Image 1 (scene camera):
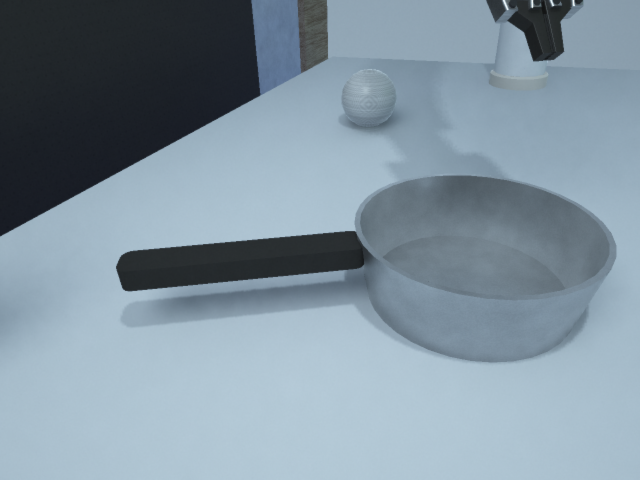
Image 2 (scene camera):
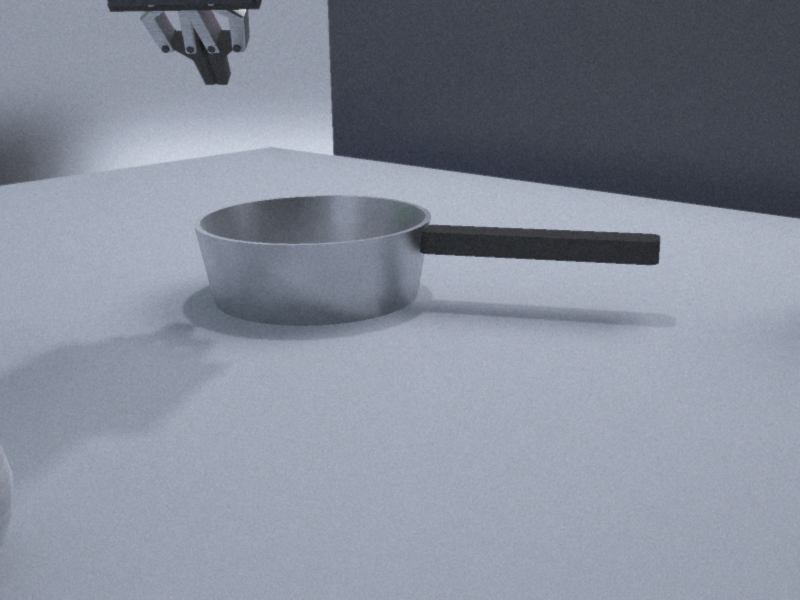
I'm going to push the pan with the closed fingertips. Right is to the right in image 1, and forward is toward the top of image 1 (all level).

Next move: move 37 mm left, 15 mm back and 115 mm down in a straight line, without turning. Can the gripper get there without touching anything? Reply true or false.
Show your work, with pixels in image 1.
Path of the gripper's tip: [548, 56] to [466, 238]
Height above the table: 141 mm to 26 mm
Nothing is in the way.
Answer: true
